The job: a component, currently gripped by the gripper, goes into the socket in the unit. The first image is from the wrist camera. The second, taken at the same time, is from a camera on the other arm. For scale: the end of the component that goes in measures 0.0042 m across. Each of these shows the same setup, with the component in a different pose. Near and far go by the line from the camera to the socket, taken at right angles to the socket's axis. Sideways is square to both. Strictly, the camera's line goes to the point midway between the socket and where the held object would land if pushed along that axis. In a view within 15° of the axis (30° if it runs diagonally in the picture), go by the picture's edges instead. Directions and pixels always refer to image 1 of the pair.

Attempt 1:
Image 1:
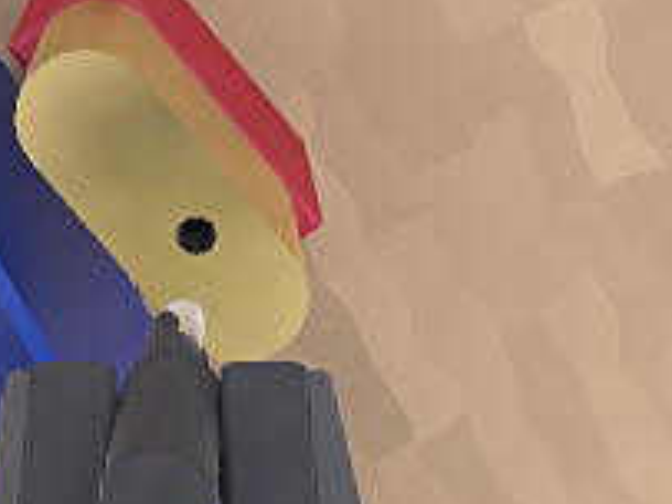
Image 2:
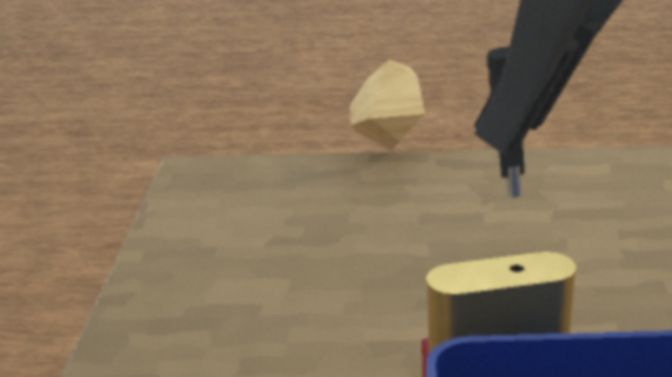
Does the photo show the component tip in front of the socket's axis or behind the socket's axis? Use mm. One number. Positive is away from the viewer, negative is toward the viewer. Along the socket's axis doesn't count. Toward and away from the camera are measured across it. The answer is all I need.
-1.1

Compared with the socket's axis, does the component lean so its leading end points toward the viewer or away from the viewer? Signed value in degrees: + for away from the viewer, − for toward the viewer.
+6

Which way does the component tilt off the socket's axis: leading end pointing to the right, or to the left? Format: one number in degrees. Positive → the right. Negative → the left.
+3

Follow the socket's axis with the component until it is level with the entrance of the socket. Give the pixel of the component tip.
(184, 226)

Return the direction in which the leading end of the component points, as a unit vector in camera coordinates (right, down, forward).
[0.06, -0.08, 0.99]

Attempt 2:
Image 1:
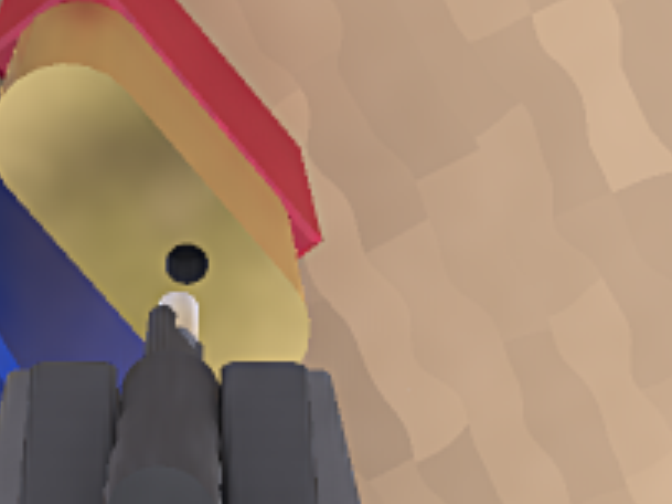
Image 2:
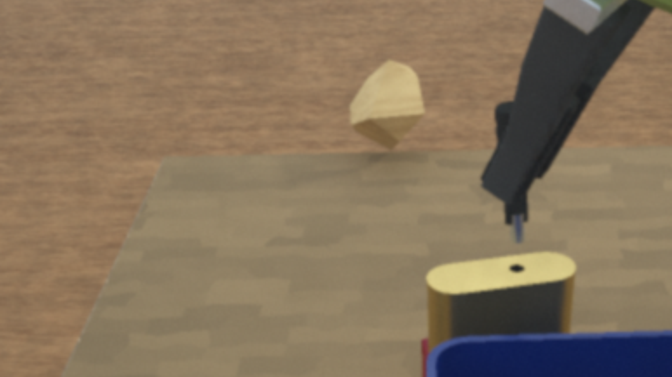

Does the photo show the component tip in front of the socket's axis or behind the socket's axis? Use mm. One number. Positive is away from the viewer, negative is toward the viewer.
+0.3

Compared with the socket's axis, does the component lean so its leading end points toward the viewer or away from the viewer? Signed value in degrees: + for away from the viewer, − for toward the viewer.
+4

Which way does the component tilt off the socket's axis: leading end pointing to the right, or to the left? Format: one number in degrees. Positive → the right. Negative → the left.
+2

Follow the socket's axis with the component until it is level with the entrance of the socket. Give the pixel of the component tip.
(177, 266)

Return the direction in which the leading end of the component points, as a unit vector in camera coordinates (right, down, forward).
[0.04, -0.13, 0.99]

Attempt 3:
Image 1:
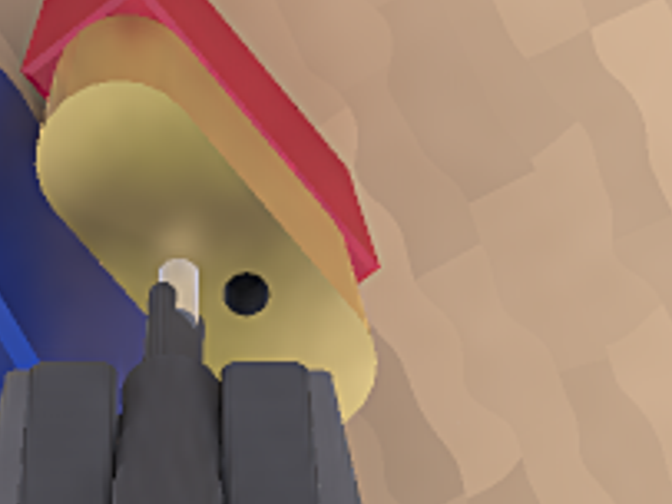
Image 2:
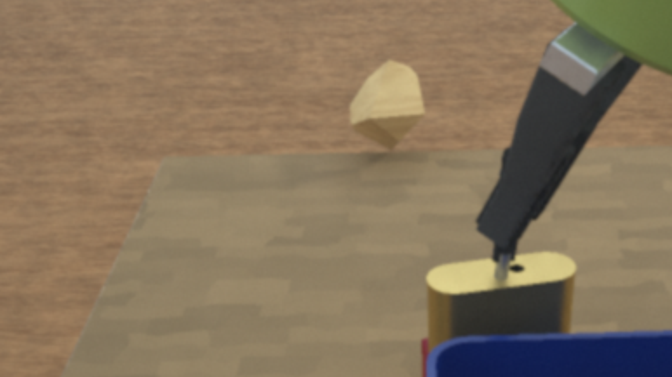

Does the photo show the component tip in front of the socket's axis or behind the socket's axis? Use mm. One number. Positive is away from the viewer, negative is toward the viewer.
-2.6

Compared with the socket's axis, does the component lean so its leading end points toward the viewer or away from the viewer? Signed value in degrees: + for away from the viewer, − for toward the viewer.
-7

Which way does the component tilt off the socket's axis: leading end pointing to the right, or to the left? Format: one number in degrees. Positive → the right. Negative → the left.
+2

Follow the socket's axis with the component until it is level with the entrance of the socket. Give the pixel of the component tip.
(178, 274)

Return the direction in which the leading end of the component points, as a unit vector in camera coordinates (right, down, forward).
[0.04, -0.30, 0.95]

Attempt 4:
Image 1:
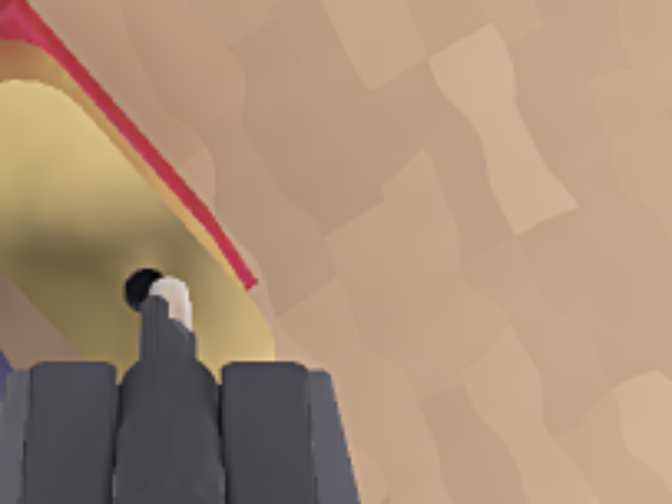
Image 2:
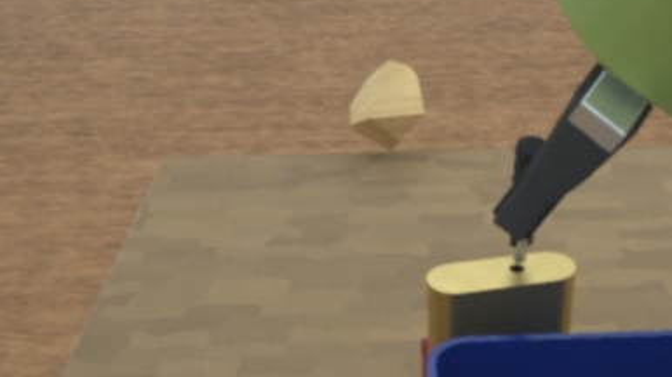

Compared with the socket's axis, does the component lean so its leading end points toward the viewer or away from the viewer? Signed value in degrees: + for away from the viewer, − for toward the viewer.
-3

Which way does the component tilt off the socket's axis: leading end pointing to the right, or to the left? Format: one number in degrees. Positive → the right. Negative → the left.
+11

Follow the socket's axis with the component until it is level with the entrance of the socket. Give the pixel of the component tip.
(165, 288)

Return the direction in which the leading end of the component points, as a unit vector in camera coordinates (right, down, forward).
[0.00, -0.20, 0.98]
